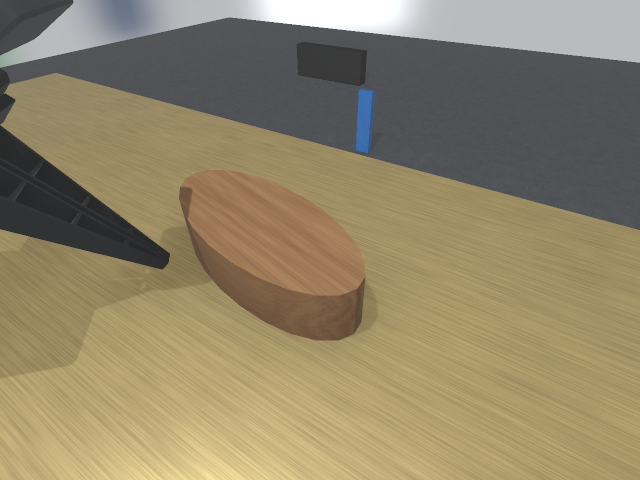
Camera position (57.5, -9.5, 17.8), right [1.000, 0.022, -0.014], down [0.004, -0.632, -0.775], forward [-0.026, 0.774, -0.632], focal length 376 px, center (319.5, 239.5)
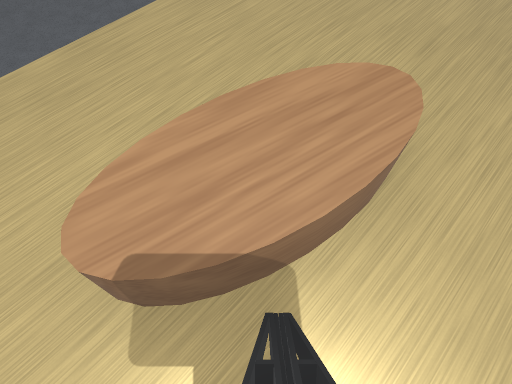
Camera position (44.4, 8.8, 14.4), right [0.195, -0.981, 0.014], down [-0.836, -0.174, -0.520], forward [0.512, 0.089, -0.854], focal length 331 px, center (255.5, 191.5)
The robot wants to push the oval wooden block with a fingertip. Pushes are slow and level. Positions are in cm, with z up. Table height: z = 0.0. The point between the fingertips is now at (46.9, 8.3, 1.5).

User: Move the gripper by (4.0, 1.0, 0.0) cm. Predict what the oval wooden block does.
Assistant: It slides along with almost no turn.

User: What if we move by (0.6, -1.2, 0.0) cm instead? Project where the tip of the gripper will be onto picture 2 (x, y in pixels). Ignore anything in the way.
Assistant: (313, 311)
